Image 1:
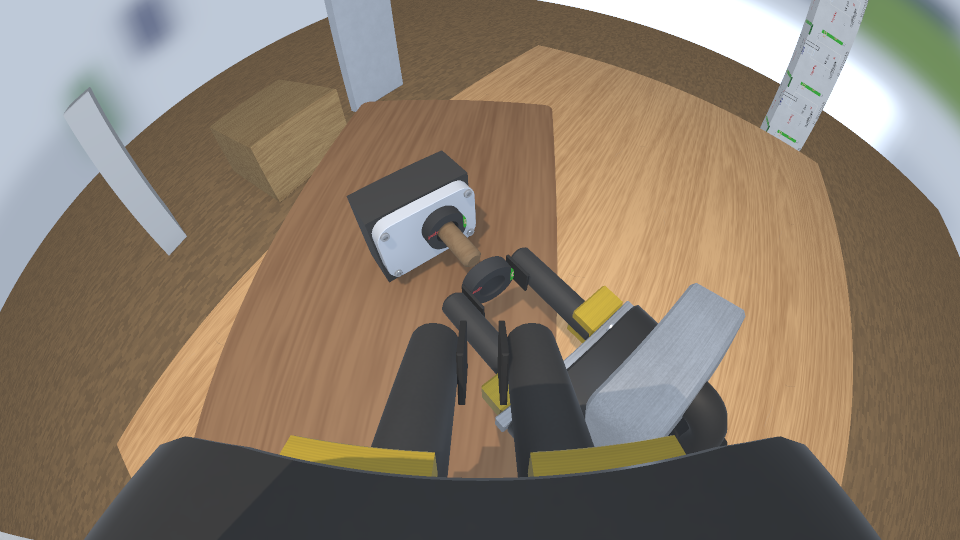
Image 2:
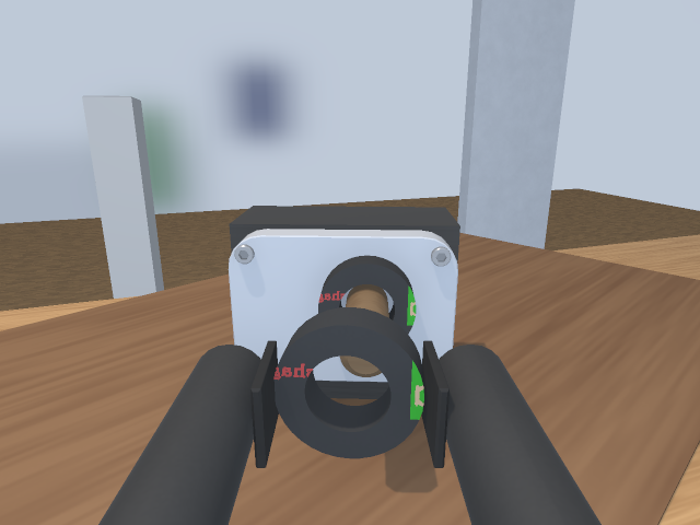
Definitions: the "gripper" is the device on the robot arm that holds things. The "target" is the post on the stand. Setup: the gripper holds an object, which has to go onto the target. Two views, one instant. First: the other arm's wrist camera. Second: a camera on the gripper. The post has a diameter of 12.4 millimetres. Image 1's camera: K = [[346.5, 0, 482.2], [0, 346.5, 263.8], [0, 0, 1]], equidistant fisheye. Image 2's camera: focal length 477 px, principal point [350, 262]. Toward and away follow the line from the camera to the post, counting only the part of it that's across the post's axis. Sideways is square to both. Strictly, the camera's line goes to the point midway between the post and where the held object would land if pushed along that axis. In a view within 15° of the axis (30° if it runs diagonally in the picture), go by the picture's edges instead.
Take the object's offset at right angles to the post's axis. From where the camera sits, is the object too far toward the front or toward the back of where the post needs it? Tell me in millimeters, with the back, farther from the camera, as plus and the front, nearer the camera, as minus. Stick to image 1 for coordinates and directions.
-4.8 mm
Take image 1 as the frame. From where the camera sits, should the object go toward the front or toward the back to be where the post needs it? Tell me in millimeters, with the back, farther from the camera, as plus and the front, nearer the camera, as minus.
+4.8 mm
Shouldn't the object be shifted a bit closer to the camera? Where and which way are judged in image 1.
No
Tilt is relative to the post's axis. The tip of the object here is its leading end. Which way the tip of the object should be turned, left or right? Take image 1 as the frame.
It should be turned to the left.
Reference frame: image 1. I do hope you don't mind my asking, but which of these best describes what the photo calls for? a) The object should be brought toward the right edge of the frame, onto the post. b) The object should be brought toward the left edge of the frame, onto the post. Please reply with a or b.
a
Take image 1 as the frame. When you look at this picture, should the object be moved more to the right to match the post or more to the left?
right
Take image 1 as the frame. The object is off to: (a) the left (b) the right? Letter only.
a
